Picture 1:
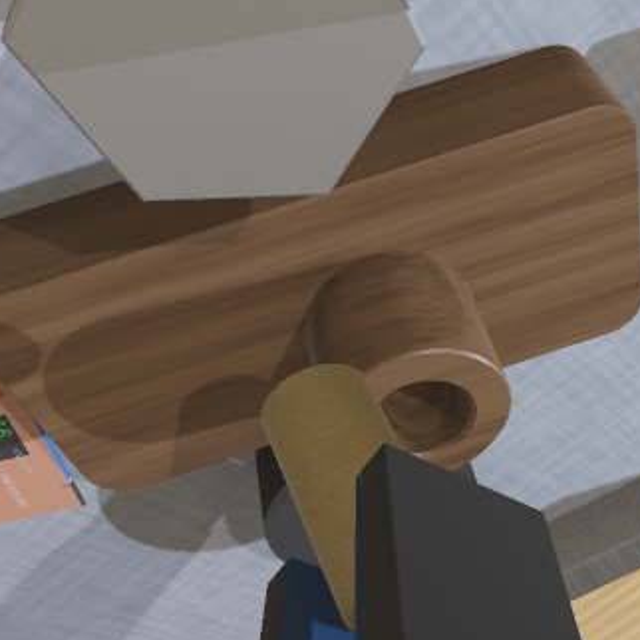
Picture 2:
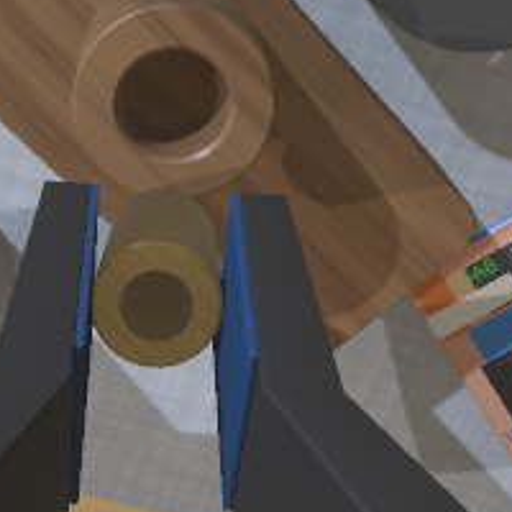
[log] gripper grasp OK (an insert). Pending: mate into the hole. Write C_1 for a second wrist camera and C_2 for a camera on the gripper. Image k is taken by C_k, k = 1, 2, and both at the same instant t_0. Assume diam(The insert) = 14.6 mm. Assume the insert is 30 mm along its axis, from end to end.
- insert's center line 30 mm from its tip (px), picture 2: [156, 305]
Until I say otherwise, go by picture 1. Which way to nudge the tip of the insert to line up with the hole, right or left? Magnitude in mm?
right, 13.4 mm
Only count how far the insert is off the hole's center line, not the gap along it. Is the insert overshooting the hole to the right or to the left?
left
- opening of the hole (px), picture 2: [174, 106]
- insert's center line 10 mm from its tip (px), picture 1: [342, 461]
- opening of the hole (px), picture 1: [421, 421]
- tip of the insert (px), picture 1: [315, 404]
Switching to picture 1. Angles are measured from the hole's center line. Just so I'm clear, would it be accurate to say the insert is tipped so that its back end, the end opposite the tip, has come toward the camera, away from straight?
No
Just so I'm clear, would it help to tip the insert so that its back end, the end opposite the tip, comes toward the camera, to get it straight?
Yes
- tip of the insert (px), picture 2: [162, 240]
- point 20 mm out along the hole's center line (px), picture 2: [179, 158]
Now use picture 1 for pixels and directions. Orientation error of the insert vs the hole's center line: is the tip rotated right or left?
left
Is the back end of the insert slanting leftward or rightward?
It slants rightward.
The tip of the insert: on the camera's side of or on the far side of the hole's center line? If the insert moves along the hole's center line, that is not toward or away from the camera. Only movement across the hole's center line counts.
camera's side
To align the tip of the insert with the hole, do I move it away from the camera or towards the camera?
away
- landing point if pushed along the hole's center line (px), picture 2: [161, 230]
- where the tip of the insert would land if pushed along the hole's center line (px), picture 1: [312, 386]
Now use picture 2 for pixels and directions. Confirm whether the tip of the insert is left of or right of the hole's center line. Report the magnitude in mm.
left, 2.8 mm
